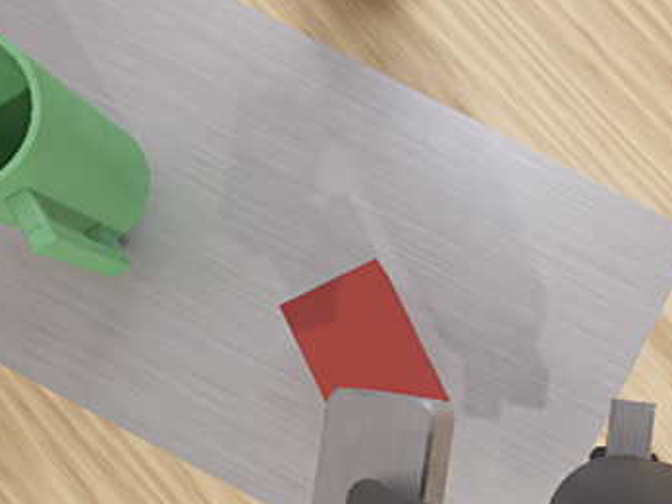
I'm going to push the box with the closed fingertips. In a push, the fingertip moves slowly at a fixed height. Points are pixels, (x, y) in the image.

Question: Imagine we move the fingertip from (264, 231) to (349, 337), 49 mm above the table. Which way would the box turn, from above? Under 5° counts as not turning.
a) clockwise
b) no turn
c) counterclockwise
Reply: b
